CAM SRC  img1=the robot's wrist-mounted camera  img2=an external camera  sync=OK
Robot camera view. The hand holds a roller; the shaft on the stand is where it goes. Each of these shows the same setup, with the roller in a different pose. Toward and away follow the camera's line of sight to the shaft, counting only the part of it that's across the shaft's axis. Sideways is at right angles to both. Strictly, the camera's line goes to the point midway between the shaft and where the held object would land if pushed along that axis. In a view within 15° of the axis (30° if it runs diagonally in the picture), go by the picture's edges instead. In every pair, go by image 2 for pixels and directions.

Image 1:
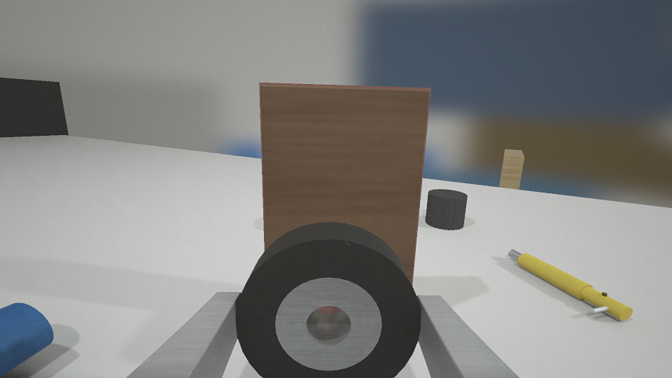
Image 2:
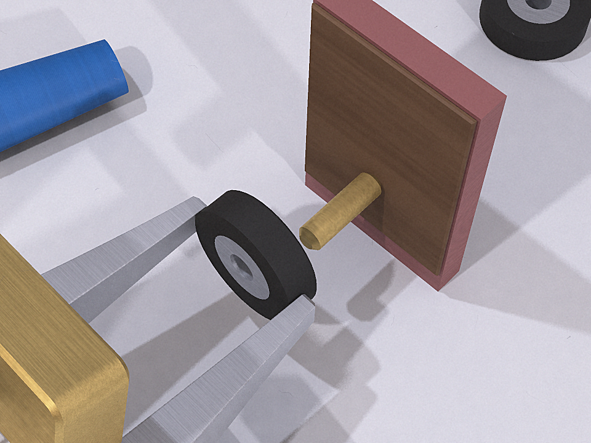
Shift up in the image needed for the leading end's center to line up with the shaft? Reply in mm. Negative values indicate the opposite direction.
-7.4
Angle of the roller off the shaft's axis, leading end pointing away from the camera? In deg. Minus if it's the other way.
0
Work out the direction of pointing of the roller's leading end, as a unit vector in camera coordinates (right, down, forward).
[0.71, -0.59, 0.38]

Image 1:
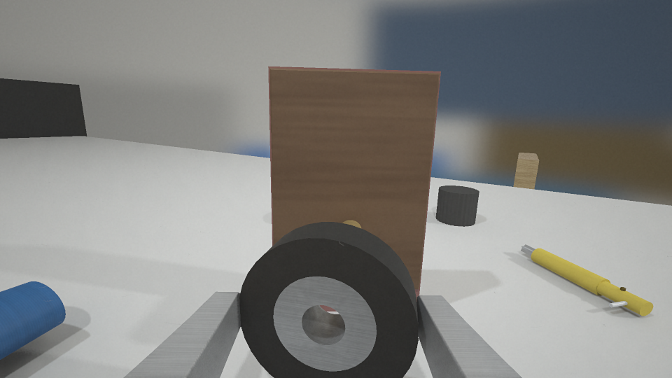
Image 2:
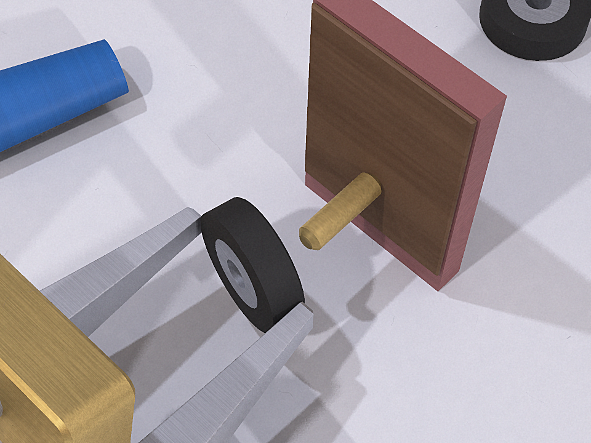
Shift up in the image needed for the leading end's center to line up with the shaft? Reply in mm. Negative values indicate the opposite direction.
-5.1
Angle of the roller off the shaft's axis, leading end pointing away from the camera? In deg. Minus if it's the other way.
-4
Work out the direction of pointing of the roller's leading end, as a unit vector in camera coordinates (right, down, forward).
[0.83, -0.46, 0.31]

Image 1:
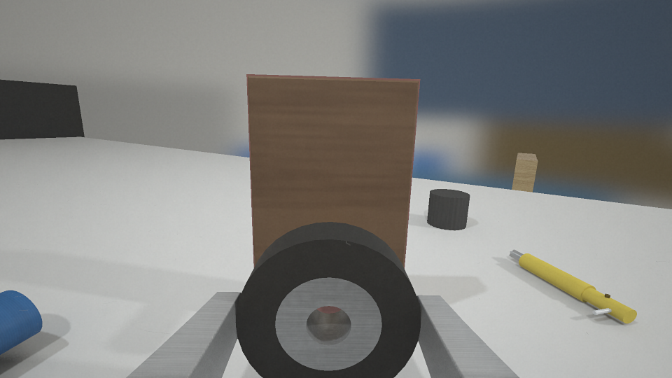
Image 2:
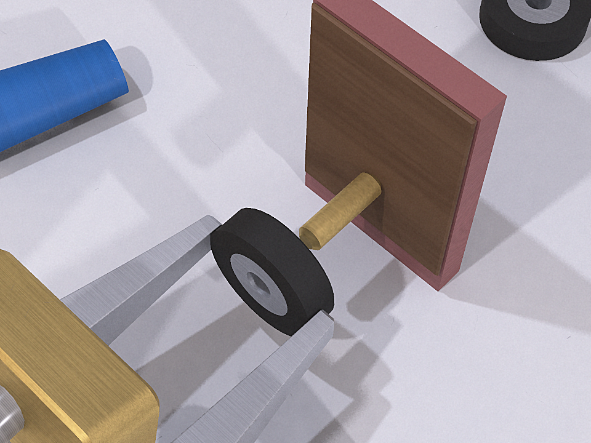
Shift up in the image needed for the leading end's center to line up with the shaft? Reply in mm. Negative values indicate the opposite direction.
0.0
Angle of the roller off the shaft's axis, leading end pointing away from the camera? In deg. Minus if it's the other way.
0
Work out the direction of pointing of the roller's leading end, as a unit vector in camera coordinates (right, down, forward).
[0.69, -0.61, 0.39]

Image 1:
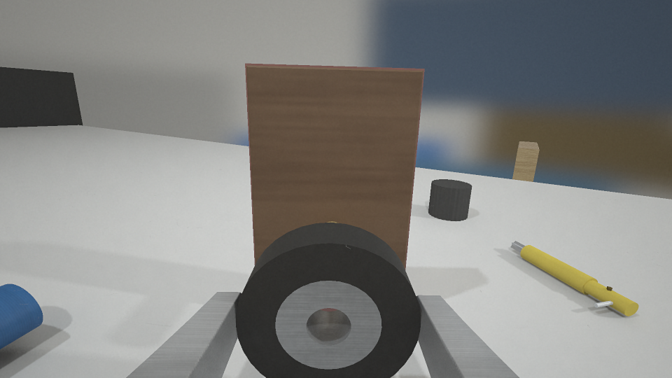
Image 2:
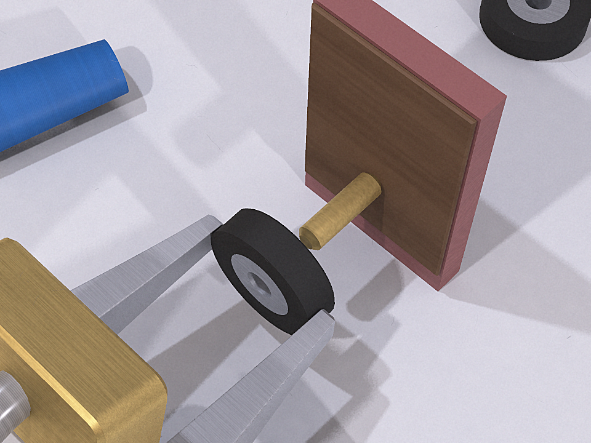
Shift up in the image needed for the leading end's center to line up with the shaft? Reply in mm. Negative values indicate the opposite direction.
0.0
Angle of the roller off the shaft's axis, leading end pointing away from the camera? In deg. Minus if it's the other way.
-1
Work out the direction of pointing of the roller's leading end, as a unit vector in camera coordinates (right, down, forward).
[0.69, -0.62, 0.37]

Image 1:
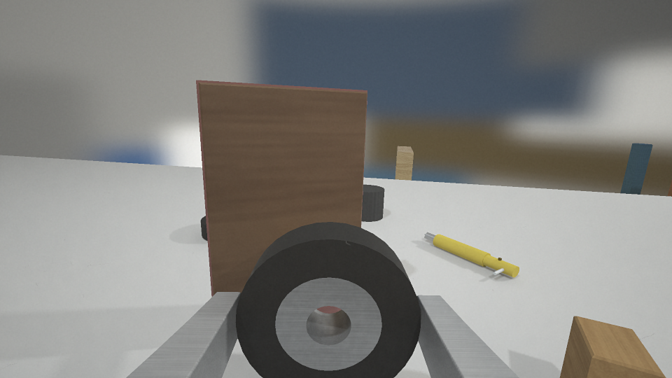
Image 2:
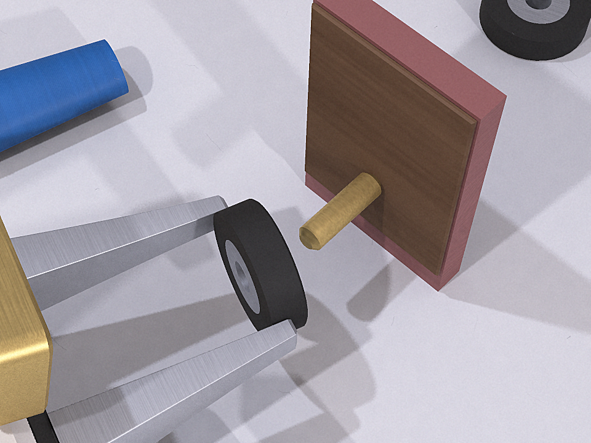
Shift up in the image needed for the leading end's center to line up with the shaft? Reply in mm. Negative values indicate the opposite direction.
-1.5
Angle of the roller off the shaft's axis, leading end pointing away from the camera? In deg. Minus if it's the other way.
-7
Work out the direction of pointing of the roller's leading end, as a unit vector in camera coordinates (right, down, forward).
[0.89, -0.37, 0.25]
